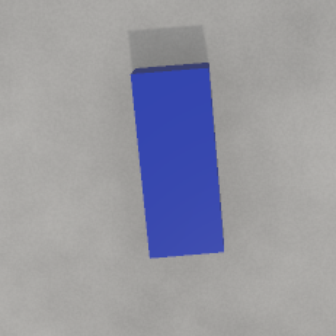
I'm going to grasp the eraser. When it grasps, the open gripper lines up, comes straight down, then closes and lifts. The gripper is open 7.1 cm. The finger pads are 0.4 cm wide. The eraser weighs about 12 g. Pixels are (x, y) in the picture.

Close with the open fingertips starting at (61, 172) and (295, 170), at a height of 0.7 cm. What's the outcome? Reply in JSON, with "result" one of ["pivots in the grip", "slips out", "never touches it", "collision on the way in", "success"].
{"result": "success"}
